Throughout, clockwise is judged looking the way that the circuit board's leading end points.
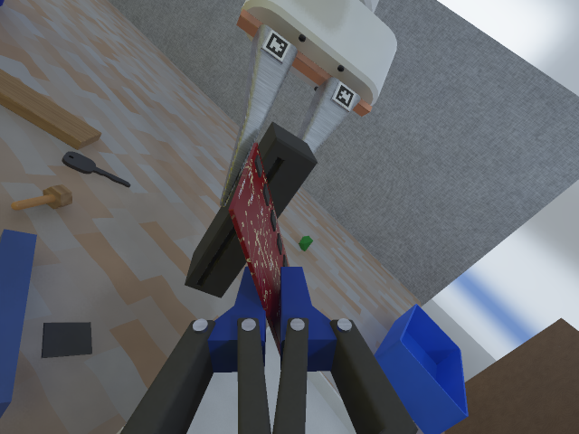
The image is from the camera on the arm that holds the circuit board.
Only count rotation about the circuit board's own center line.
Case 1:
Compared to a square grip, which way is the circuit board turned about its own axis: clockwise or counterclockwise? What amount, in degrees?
counterclockwise, 13°
